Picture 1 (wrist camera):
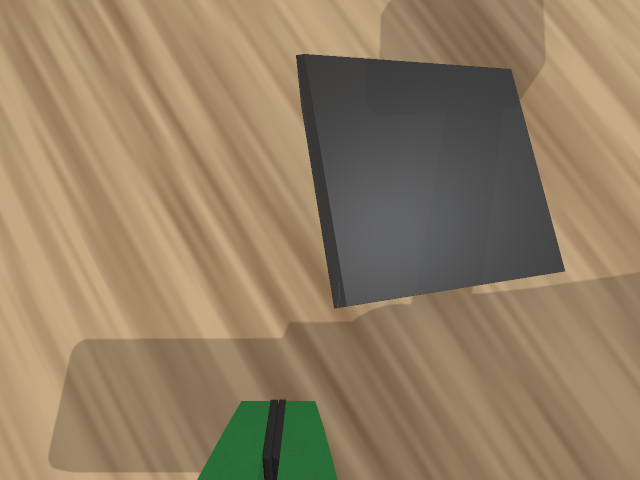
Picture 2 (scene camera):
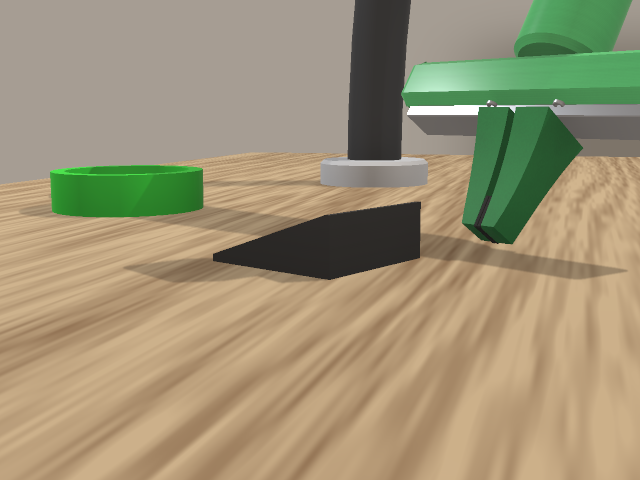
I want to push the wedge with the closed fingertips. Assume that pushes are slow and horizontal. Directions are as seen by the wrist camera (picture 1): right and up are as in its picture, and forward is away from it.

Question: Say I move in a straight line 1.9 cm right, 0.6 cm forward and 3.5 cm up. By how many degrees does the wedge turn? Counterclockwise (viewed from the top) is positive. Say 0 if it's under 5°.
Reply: 0
